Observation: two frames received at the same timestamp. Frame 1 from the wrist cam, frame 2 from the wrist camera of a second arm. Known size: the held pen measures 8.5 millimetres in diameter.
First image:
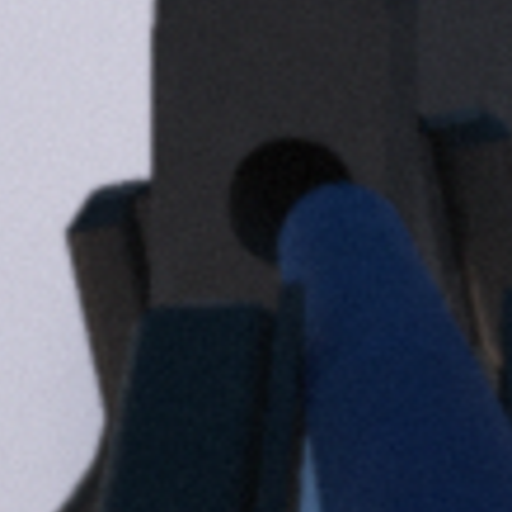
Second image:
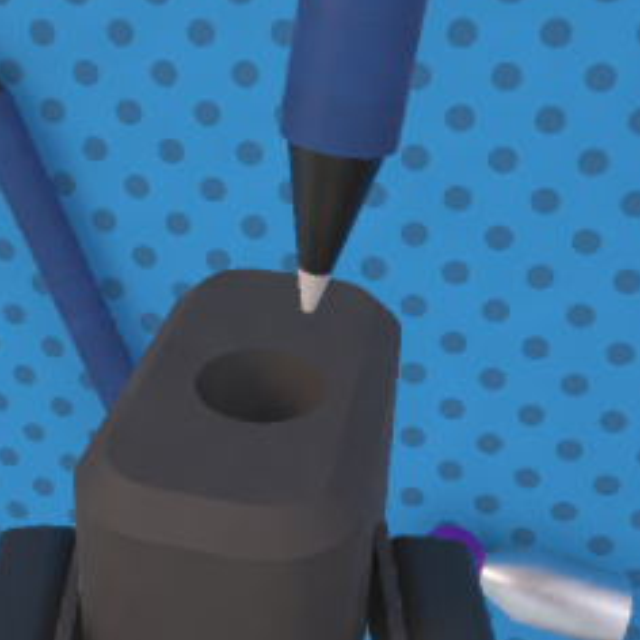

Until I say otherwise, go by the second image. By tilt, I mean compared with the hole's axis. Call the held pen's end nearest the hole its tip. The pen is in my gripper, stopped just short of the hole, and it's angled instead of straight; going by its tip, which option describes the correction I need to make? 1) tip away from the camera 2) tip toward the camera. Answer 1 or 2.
1
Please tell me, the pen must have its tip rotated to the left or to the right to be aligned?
To the right.
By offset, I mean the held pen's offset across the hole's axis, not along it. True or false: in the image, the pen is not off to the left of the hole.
True
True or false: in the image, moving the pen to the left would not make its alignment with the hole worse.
True
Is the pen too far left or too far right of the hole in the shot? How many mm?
Right, 3.4 mm
